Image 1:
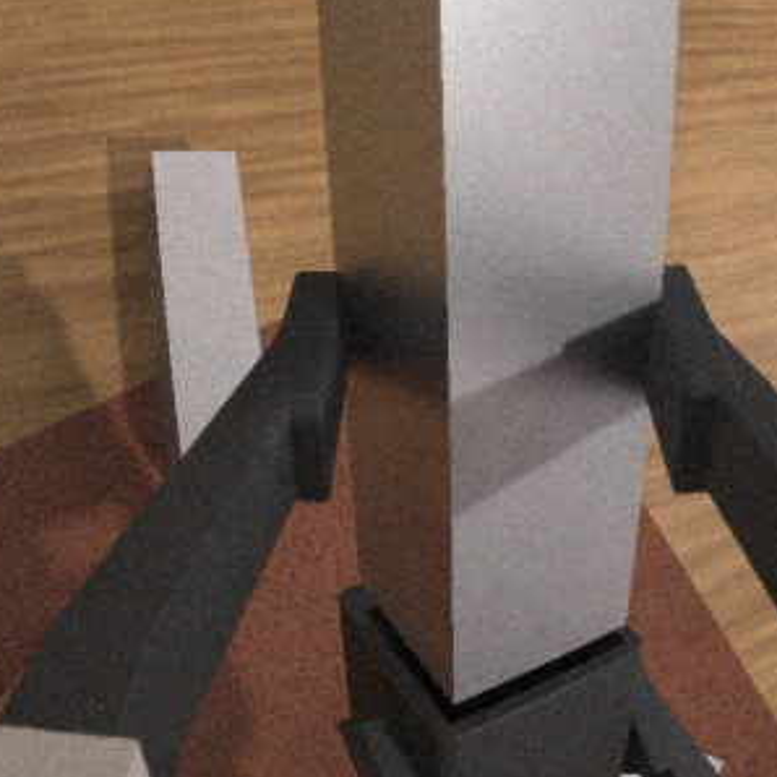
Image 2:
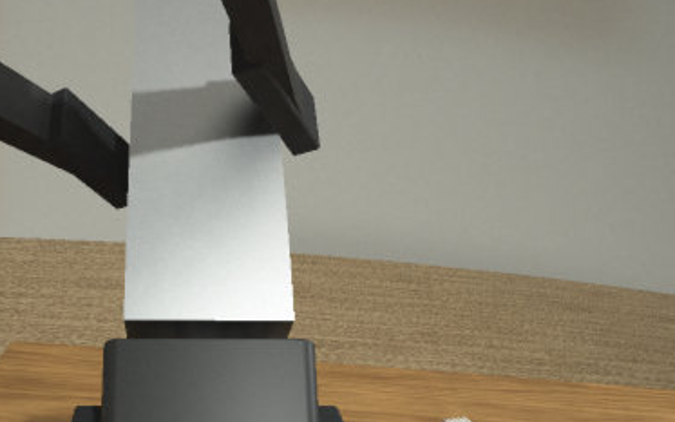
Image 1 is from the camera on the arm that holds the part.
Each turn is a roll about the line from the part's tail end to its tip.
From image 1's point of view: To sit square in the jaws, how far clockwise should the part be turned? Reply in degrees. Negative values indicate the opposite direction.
29.7

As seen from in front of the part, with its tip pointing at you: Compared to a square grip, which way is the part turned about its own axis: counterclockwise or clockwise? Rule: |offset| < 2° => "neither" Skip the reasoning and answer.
Clockwise

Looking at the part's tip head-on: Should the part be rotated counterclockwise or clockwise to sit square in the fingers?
Counterclockwise

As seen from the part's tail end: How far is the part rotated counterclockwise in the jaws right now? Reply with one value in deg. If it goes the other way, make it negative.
29.7
